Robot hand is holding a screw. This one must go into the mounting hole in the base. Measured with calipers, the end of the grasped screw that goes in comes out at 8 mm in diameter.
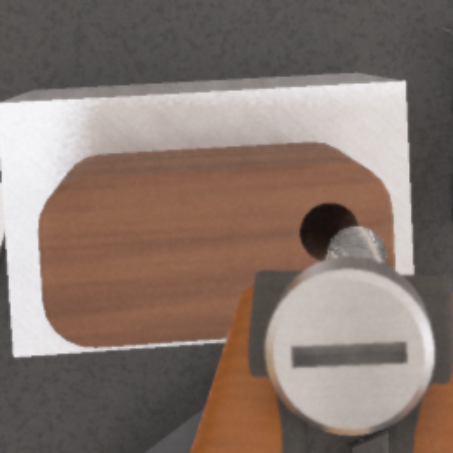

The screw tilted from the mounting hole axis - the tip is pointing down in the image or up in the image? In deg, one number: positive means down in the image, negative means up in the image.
1

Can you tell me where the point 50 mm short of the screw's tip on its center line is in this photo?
(349, 346)

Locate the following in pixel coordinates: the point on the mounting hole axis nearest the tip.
(356, 265)

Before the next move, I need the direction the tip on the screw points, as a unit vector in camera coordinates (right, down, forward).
[0.09, -0.05, 0.99]

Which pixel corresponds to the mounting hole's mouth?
(329, 232)

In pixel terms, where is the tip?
(356, 254)

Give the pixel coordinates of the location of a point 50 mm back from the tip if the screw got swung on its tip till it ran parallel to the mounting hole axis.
(442, 353)

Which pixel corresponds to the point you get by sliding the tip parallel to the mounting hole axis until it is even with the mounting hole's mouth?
(329, 223)

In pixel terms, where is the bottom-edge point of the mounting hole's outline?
(329, 262)

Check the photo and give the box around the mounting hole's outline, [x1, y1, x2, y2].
[299, 202, 359, 262]

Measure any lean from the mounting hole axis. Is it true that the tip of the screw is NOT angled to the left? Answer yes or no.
yes

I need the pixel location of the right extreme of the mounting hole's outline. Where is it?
(359, 232)

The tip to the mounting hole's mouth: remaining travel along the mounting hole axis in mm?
Hard to tell from nearly end-on: about 12 to 32 mm. A side view would settle it.

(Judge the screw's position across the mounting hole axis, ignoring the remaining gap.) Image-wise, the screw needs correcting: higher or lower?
Lower

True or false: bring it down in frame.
True

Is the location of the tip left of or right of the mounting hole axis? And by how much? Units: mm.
0 mm

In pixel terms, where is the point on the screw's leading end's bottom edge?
(356, 282)
